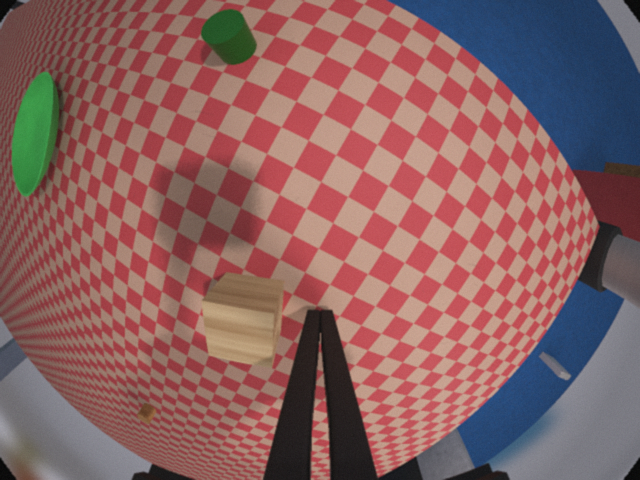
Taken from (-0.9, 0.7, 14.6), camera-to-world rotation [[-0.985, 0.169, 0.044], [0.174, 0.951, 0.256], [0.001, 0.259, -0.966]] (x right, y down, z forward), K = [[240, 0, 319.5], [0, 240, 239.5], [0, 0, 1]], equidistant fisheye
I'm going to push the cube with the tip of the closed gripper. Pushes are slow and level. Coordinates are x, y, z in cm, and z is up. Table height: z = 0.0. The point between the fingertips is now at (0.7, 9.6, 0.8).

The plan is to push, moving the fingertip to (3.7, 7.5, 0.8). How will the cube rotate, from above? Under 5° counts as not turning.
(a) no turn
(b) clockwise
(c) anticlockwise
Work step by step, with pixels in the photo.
The push goes from (320, 317) to (268, 295).
In the photo, it goes mostly left.
The center of mass is at (246, 318). Projected to the push's height, it's at (251, 308).
The push's line passes above the center of mass.
Pushing left, above the center of mass, turns it counterclockwise.
Answer: c
